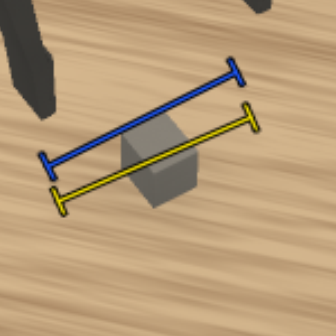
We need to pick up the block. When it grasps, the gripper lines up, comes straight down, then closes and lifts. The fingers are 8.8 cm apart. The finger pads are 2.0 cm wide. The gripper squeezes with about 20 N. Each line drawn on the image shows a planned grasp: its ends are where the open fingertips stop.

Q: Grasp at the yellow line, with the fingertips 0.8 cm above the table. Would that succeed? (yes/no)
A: yes
